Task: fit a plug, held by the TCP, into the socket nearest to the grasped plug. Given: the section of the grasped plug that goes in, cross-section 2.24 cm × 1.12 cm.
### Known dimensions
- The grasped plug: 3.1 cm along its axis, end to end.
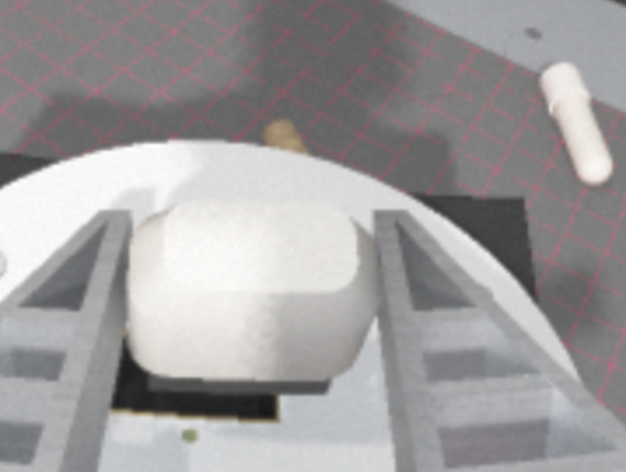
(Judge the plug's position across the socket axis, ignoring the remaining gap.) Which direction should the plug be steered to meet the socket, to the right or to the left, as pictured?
It should be steered to the left.

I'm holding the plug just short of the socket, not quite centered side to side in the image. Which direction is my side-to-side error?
Rightward.

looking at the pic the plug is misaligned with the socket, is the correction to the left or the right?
to the left

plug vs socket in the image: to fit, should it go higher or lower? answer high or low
low

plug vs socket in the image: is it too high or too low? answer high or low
high

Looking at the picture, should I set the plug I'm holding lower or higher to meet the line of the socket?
lower

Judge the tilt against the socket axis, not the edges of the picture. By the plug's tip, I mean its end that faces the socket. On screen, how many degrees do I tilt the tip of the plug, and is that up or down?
9°, up

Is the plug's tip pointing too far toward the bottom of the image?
Yes

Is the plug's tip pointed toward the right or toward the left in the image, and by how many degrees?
Toward the right, 8°

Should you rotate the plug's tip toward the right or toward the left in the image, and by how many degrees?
Toward the left, 8°
